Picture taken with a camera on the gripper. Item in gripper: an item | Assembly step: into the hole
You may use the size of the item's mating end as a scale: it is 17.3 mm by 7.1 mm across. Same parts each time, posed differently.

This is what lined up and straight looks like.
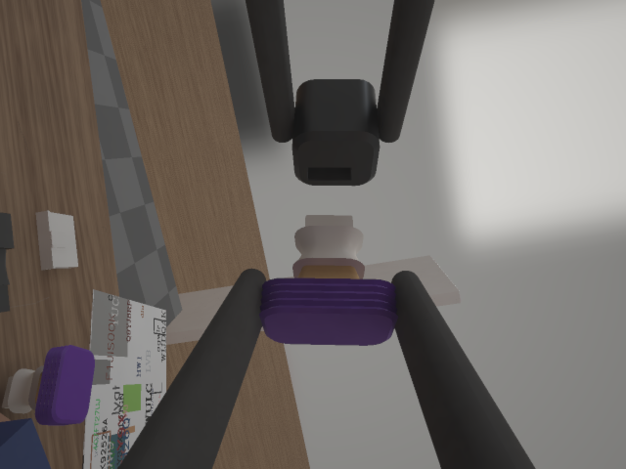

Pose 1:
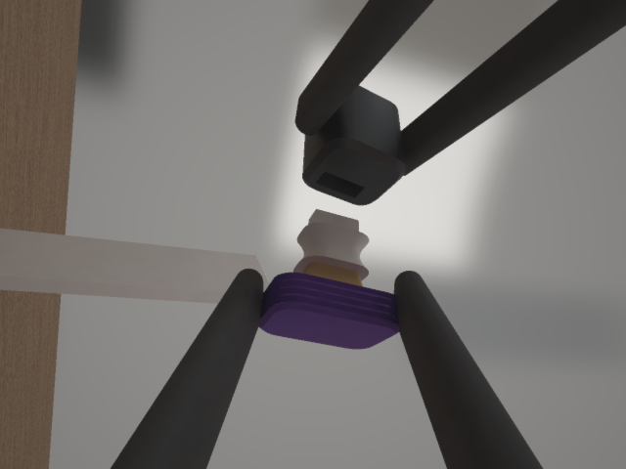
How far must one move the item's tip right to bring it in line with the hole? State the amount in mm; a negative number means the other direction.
+2.3
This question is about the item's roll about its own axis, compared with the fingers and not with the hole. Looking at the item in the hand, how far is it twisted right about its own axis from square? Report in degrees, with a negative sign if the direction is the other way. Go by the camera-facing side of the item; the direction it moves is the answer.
+21.5
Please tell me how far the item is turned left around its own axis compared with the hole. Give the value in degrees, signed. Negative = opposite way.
+8.5
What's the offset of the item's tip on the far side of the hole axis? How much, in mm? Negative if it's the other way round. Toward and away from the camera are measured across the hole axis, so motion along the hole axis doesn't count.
+4.1
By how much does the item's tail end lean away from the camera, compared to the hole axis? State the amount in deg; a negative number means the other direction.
+1.9
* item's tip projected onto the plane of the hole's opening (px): (334, 192)

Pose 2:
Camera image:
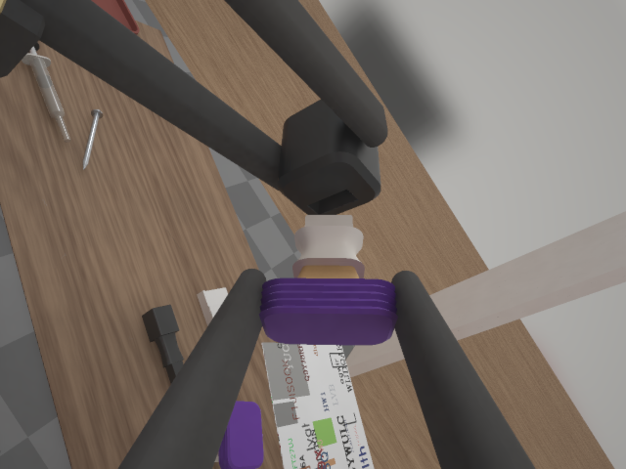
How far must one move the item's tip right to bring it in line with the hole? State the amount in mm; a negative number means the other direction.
+1.2
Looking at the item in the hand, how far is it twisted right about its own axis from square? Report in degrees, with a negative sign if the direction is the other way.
-0.7
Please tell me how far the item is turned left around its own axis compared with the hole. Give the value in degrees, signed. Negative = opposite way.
-33.3
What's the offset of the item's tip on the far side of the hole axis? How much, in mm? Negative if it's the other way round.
+1.9
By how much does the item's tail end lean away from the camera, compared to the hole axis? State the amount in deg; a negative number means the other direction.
0.0
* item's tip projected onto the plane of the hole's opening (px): (329, 206)

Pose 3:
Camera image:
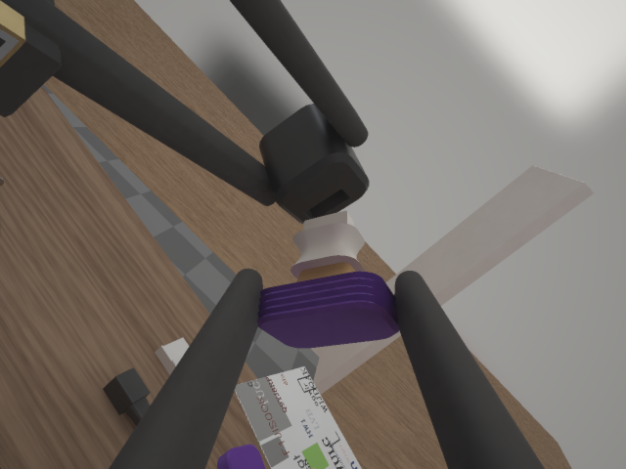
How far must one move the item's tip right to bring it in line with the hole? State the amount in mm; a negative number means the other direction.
+1.6
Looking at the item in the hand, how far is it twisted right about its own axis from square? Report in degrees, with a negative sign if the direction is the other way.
-23.4
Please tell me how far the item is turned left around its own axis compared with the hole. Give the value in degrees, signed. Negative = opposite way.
-6.2
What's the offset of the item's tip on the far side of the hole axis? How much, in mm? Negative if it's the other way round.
-4.5
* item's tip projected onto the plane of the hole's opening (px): (320, 200)

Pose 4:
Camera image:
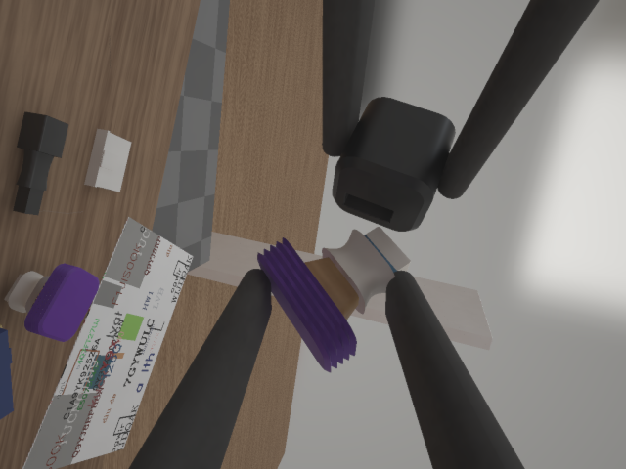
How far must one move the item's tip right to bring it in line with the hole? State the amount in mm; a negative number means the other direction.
-13.6
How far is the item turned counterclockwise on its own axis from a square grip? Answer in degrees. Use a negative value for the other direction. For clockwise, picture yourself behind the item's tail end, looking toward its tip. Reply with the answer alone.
+2.7
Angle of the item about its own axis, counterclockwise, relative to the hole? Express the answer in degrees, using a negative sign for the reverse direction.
+4.9
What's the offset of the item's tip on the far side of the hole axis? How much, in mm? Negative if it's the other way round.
+5.8
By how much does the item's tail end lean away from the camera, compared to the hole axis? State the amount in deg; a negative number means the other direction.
+6.3
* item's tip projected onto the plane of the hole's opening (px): (400, 230)

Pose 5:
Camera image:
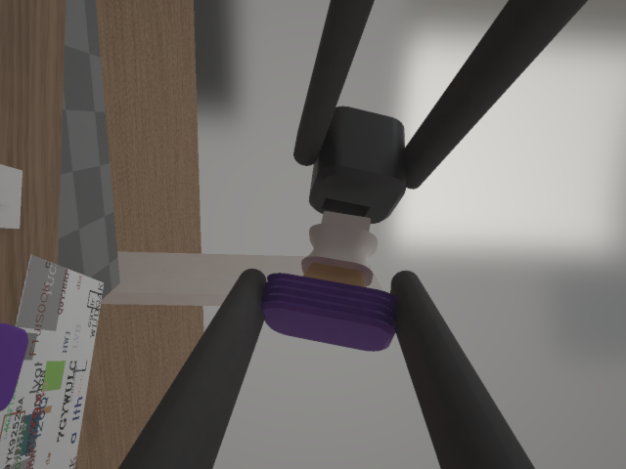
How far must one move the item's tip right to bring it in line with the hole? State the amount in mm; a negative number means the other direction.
-1.0
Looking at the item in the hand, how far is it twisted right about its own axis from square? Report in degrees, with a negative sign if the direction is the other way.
-0.3
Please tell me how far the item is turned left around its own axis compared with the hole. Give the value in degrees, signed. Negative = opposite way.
+13.4
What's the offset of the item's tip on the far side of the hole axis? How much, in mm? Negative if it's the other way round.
-4.8
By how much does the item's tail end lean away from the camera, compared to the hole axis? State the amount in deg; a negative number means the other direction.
+1.8
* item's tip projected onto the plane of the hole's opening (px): (348, 200)

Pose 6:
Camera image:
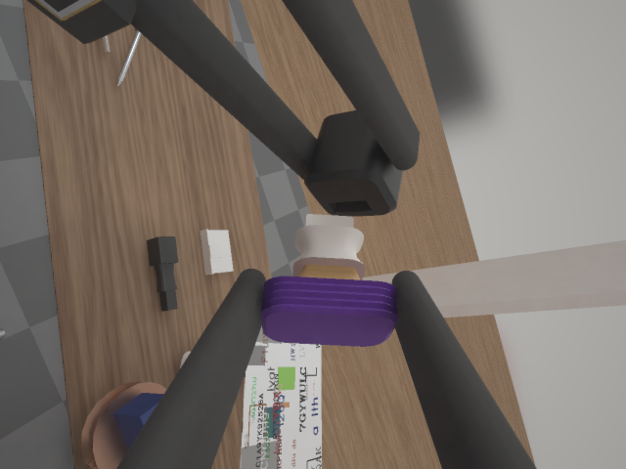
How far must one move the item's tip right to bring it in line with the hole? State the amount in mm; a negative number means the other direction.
+6.4
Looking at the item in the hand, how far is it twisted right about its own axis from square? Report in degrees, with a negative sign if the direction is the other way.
+5.0
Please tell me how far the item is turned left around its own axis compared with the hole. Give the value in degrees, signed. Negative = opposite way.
-30.5
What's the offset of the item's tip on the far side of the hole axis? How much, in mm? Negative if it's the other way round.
-10.3
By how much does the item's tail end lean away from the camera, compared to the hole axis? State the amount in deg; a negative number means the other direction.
-7.8
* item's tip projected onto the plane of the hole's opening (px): (337, 190)

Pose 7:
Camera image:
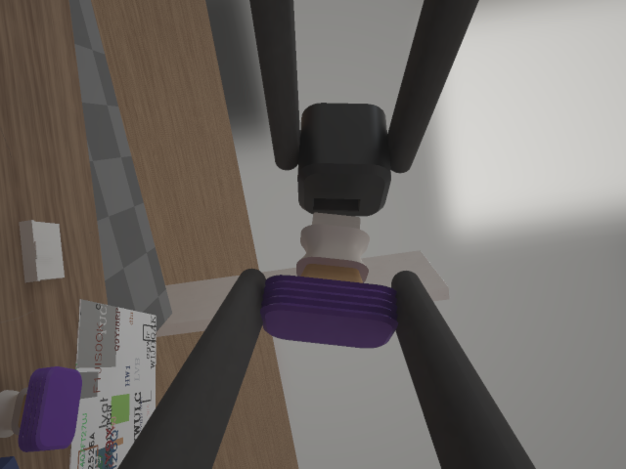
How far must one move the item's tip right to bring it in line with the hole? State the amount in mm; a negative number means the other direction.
0.0
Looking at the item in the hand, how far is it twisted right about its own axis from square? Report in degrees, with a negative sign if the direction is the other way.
+3.9
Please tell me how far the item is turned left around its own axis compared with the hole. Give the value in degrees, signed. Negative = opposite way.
-2.0
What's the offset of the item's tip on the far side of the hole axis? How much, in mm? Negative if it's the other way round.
0.0
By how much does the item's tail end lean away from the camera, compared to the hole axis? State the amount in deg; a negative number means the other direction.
-0.4
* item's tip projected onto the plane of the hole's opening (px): (336, 205)
